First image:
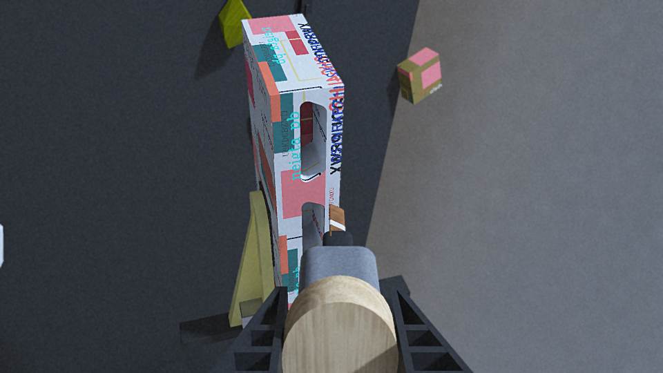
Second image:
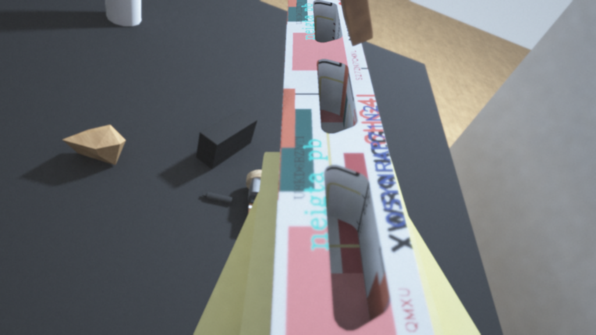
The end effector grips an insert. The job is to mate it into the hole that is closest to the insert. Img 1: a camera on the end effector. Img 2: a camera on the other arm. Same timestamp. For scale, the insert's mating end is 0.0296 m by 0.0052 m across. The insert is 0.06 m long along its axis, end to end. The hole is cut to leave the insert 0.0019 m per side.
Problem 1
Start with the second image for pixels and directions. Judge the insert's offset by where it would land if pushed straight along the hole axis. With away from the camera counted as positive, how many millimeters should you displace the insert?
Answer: -9.5 mm
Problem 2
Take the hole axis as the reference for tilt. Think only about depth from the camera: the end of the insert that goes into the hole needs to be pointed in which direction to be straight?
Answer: Away from the camera
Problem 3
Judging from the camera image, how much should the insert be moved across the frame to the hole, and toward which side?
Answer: 3.9 mm toward the left
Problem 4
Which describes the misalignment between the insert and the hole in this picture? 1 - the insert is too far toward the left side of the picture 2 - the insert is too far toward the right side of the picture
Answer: 2
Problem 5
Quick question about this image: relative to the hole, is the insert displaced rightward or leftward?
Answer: It's displaced rightward.
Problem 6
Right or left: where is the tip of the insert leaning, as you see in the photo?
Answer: right
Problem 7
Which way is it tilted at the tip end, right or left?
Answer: right
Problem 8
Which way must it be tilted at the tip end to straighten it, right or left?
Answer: left
